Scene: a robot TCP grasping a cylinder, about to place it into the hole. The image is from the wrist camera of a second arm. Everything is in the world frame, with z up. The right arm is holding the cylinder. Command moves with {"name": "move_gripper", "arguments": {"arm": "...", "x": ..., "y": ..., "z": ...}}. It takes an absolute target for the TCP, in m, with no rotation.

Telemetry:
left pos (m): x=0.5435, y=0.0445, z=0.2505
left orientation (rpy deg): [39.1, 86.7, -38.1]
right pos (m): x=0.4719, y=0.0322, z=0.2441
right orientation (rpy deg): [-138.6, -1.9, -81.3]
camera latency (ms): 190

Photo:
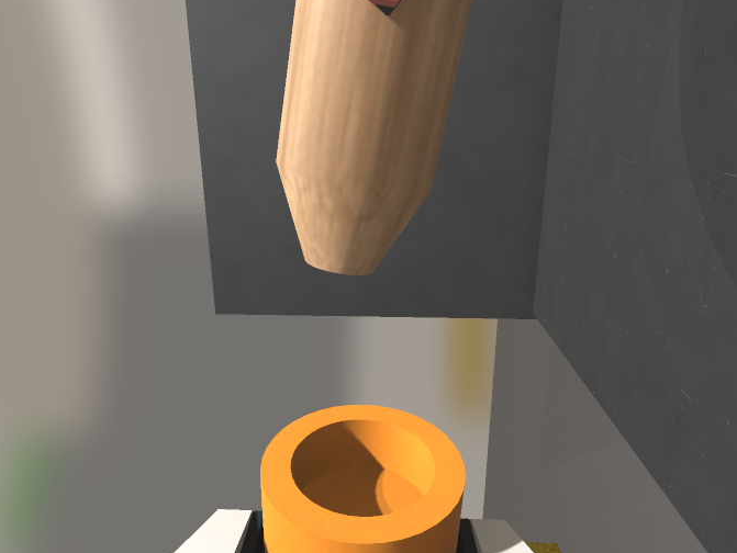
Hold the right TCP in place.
{"name": "move_gripper", "arguments": {"arm": "right", "x": 0.4719, "y": 0.0322, "z": 0.2441}}
